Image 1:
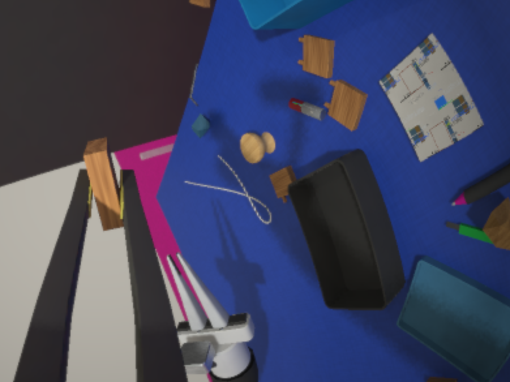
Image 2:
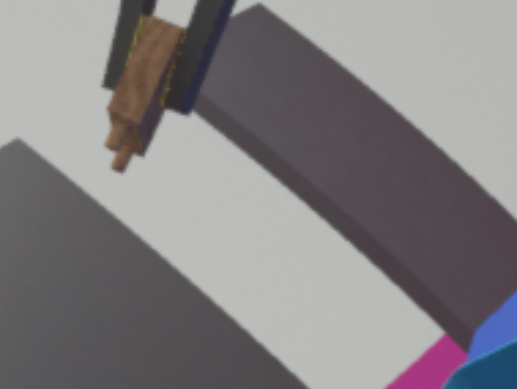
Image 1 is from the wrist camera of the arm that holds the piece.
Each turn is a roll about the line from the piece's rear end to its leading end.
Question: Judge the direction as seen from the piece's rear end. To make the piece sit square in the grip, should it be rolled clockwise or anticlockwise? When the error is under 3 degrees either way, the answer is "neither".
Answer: clockwise
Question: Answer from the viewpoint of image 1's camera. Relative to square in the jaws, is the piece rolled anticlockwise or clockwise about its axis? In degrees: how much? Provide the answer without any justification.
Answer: 14 degrees anticlockwise
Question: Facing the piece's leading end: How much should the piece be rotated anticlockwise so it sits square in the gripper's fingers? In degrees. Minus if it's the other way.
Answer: 14
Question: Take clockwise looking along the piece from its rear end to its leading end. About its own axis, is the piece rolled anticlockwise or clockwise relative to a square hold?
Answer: anticlockwise
